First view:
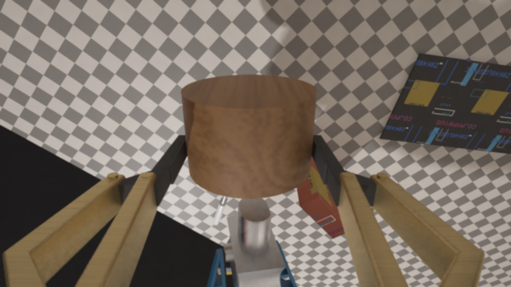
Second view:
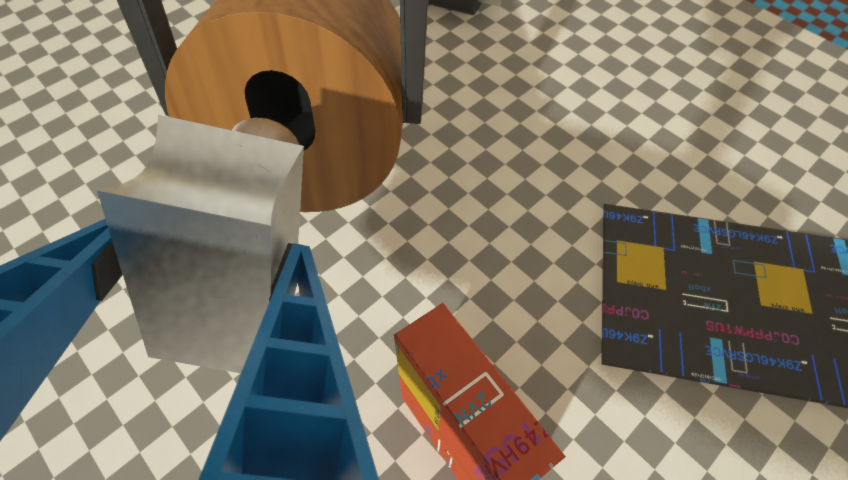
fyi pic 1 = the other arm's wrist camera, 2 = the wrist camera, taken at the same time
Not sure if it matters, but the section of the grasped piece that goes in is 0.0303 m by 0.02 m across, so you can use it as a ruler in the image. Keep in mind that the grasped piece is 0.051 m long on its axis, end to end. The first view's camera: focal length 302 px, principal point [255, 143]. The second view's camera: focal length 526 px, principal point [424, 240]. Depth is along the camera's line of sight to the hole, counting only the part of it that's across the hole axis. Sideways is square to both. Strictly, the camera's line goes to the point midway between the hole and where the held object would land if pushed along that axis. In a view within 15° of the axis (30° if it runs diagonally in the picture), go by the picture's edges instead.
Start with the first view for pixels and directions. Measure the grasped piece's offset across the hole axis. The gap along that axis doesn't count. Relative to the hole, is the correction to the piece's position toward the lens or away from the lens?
Away from the lens
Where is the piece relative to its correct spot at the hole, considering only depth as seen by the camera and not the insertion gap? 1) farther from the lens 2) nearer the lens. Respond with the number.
2
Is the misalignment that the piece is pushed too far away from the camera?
No
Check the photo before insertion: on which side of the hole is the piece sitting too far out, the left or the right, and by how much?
The right, 3.3 mm
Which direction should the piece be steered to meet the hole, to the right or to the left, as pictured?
It should be steered to the left.
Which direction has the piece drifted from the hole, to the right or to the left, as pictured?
It has drifted to the right.
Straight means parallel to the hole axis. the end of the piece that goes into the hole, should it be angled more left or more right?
left
